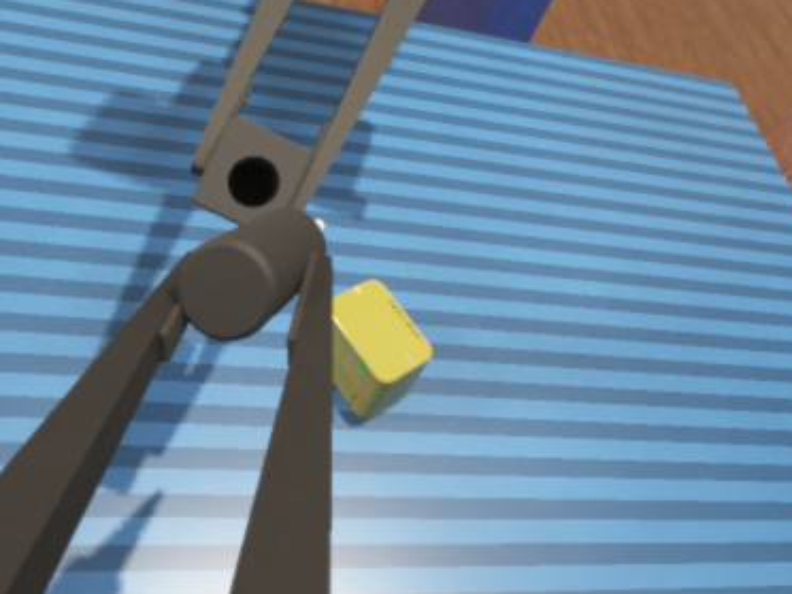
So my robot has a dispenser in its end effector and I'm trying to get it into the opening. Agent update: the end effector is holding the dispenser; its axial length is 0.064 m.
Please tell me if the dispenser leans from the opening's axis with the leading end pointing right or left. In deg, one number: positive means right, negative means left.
19
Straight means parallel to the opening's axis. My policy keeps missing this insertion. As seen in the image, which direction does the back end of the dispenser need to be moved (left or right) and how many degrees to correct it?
Right, 19 degrees
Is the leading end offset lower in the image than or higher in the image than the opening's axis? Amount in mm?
lower, 10.0 mm
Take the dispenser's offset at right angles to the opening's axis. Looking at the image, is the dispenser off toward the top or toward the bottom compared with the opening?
It's off toward the bottom of the image.
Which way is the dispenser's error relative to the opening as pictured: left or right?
Right
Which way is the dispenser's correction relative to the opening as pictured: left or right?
Left
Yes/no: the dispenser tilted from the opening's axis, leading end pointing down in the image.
no
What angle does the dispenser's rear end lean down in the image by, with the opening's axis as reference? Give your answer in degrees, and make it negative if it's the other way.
8
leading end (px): (319, 225)
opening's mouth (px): (253, 181)
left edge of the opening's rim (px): (227, 181)
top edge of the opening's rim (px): (254, 155)
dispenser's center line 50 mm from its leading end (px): (252, 272)
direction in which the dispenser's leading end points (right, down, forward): [0.13, -0.04, 0.99]
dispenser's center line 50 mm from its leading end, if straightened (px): (351, 230)
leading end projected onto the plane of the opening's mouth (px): (319, 225)
